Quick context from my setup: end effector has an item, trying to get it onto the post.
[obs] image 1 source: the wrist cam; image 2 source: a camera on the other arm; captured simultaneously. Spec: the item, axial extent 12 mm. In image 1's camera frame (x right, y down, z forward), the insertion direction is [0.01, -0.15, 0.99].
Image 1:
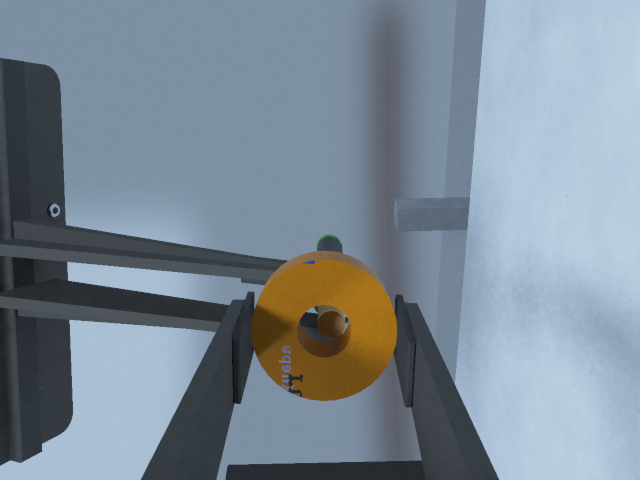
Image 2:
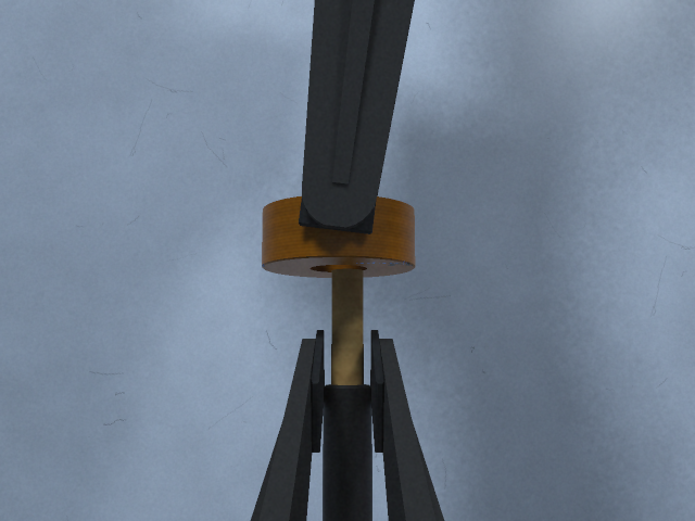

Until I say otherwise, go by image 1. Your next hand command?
Move the item 1.9 mm farther from the camera. Then slide it straight on.
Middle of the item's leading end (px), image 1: (324, 317)
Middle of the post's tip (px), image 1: (331, 324)
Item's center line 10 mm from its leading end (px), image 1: (324, 328)
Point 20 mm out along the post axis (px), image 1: (332, 350)
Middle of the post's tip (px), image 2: (347, 270)
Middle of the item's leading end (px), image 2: (338, 268)
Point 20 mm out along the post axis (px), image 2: (347, 179)
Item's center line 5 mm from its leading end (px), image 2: (338, 245)
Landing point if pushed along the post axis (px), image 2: (338, 269)
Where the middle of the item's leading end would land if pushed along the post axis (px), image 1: (324, 316)
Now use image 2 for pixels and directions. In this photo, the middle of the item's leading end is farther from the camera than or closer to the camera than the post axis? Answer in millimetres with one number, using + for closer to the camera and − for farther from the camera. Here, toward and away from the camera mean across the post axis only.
1.8
